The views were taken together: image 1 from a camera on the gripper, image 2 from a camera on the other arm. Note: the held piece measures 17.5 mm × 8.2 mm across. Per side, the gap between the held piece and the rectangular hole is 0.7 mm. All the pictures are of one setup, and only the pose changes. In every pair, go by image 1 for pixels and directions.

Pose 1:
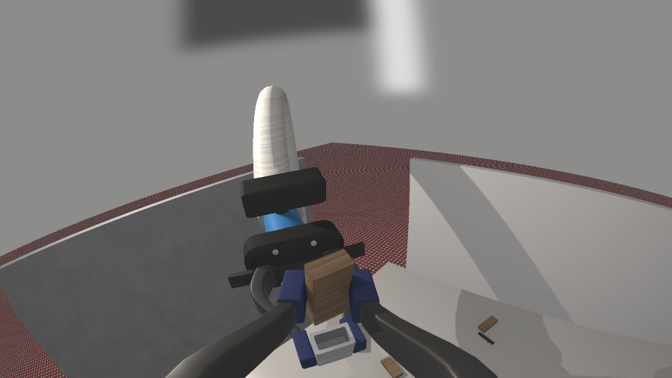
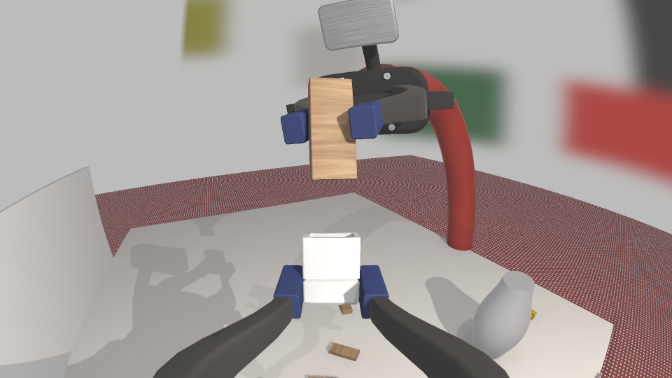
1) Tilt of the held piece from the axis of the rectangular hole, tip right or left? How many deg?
Left, 2 deg
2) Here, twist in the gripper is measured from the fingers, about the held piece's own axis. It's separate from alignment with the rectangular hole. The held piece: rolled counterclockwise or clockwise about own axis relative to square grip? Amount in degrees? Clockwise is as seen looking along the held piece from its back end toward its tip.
Counterclockwise, 28 deg
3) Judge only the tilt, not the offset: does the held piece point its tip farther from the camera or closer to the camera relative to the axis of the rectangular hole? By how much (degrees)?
Closer, 1 deg

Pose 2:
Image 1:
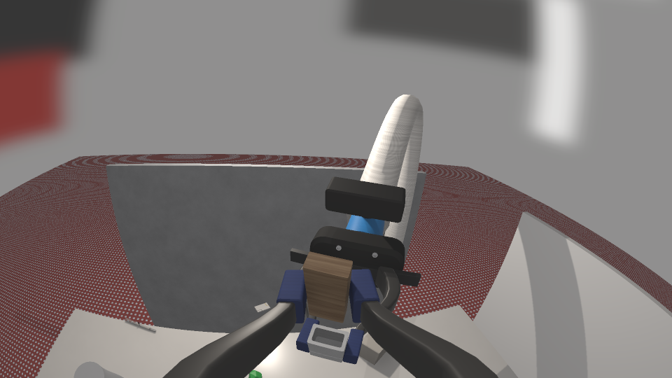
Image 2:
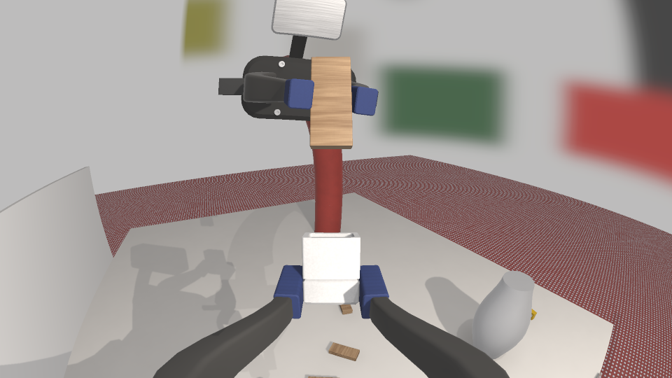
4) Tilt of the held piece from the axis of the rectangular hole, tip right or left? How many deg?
0 deg
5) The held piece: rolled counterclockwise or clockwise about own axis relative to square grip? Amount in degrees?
Clockwise, 16 deg
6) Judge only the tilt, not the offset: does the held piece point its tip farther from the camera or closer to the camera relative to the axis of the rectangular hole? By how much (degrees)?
0 deg

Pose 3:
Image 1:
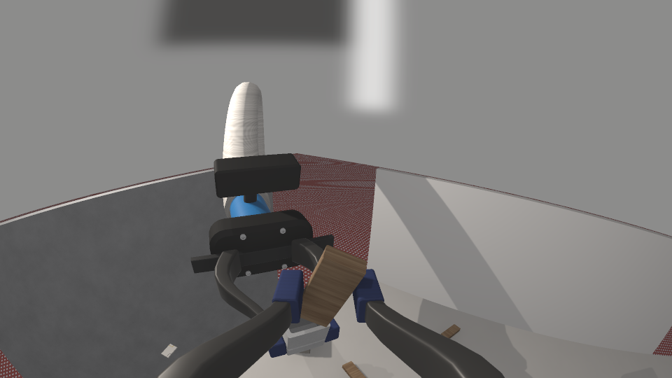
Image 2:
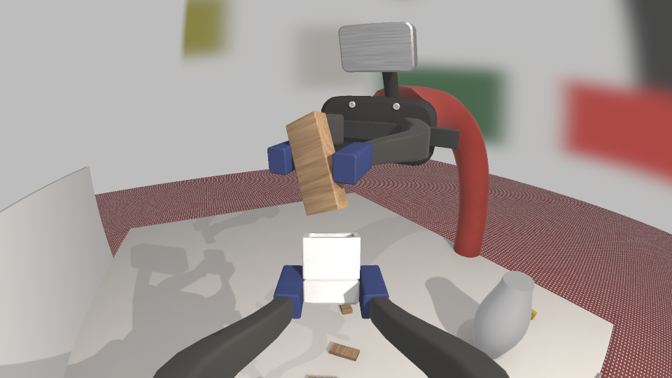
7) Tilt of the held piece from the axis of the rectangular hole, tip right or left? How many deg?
Left, 12 deg
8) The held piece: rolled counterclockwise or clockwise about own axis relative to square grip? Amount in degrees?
Clockwise, 11 deg
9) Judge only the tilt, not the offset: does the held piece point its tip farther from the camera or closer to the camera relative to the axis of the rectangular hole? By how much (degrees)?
Closer, 7 deg

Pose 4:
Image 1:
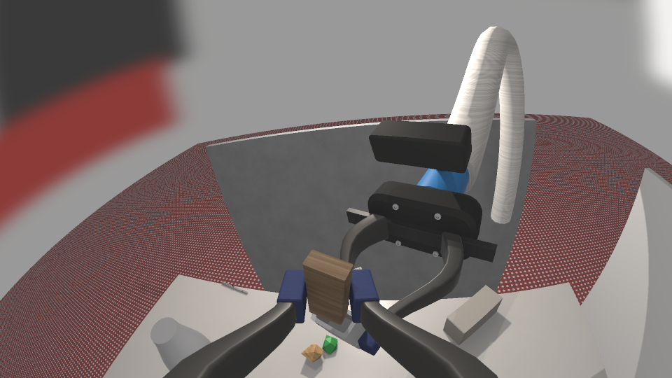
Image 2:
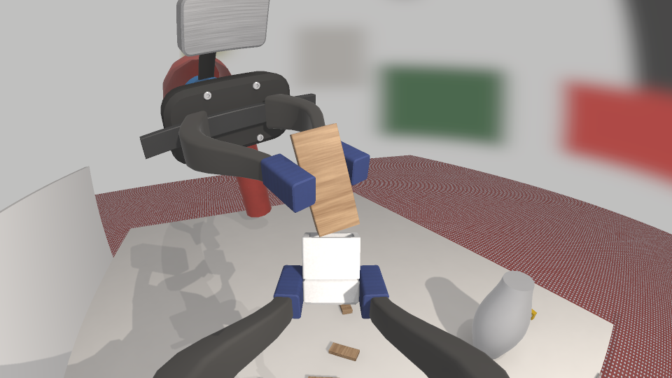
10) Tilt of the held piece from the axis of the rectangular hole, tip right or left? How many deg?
Left, 21 deg
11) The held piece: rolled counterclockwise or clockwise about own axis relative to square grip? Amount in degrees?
Clockwise, 26 deg
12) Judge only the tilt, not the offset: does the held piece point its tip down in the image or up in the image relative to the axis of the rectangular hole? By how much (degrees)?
Down, 5 deg
